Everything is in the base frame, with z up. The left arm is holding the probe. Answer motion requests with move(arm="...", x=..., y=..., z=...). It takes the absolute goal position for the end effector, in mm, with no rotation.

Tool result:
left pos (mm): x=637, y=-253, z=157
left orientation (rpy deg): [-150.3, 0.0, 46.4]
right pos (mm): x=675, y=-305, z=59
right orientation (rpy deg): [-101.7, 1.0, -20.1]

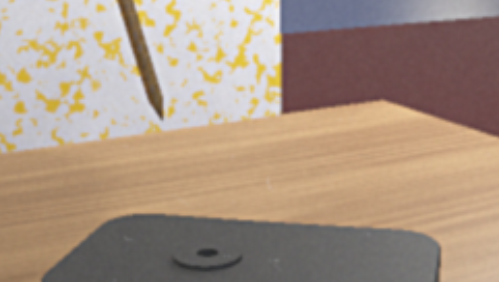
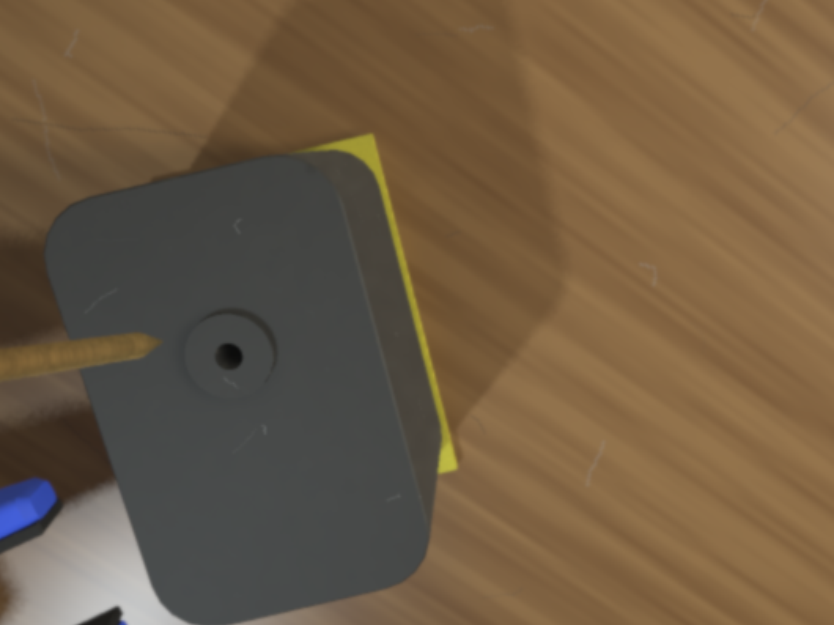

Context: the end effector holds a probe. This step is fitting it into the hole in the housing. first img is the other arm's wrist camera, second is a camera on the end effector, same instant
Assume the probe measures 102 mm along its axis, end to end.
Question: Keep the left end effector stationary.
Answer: move(arm="left", x=637, y=-253, z=157)
